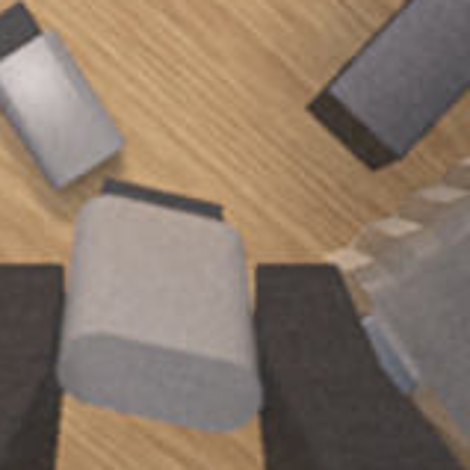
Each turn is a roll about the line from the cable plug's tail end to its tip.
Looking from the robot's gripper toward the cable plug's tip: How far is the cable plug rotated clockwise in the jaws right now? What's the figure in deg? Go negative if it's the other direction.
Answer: 15
